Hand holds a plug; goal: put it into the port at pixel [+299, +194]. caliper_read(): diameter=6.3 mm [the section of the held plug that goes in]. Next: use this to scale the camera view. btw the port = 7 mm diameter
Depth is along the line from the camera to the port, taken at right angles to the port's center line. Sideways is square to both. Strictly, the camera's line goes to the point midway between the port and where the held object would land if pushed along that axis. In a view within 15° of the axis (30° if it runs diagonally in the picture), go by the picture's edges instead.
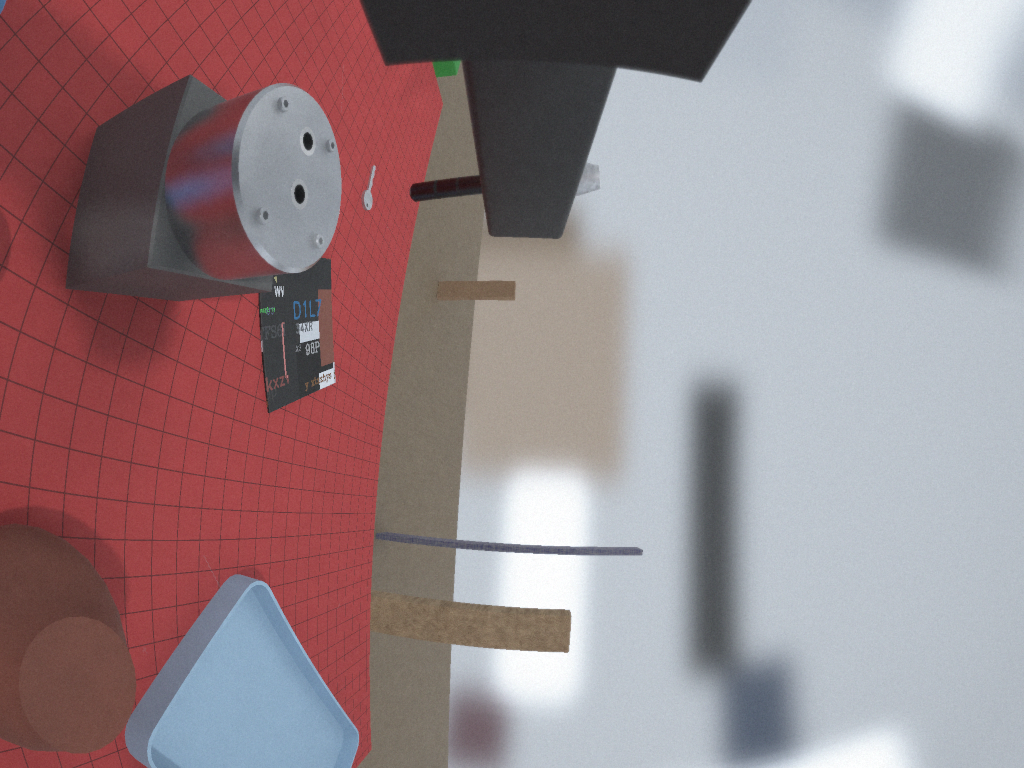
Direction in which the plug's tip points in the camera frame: [-0.97, -0.03, 0.23]
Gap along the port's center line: 38 mm

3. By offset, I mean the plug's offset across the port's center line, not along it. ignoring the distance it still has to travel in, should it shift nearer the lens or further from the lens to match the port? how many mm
nearer the lens, 9 mm

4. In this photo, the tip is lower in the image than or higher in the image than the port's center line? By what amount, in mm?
Lower, 5 mm

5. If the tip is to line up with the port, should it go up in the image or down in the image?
Up
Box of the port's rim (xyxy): [294, 184, 304, 203]
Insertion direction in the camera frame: [-1.00, -0.03, 0.09]
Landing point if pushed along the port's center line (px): (313, 204)
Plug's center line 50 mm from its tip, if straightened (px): (566, 188)

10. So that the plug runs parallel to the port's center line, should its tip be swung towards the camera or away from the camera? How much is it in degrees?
Towards, 7°
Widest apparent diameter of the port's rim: 20 px
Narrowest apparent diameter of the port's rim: 11 px
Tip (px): (412, 193)
